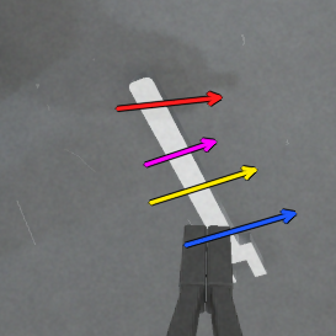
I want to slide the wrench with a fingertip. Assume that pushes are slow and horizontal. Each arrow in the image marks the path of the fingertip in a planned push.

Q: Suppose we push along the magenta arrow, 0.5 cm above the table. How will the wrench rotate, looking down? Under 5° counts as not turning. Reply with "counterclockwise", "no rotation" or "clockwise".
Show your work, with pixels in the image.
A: The push goes from (146, 164) to (213, 141).
In the image, it goes mostly right.
The center of mass is at (204, 197).
The push's line passes above the center of mass.
Pushing right, above the center of mass, turns it clockwise.
Answer: clockwise
